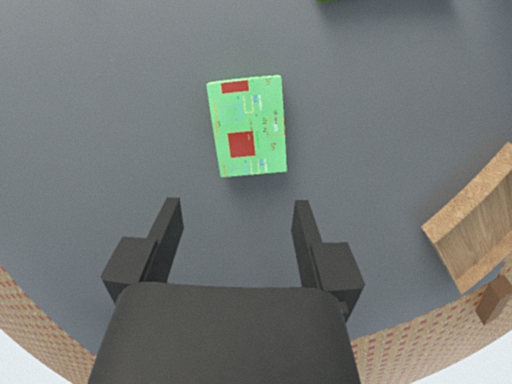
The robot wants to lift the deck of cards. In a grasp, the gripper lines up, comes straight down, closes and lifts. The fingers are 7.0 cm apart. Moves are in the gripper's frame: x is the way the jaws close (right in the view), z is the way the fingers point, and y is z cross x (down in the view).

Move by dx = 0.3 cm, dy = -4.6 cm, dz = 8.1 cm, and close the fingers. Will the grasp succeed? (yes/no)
yes

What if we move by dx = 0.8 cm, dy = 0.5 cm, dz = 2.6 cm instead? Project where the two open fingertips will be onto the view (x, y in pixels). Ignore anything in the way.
(201, 198) and (297, 200)

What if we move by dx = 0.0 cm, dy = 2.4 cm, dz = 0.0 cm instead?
(186, 241) and (288, 244)

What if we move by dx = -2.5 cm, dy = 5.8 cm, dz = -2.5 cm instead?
(154, 296) and (251, 302)

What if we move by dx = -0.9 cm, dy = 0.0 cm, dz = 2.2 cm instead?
(177, 194) and (276, 196)

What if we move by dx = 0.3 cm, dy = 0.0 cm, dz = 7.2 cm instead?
(204, 166) and (285, 167)

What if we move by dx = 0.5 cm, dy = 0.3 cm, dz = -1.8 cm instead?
(184, 233) and (304, 235)

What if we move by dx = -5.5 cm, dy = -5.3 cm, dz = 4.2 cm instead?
(119, 117) and (211, 113)

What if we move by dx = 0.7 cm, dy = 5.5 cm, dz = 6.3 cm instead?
(210, 223) and (284, 224)
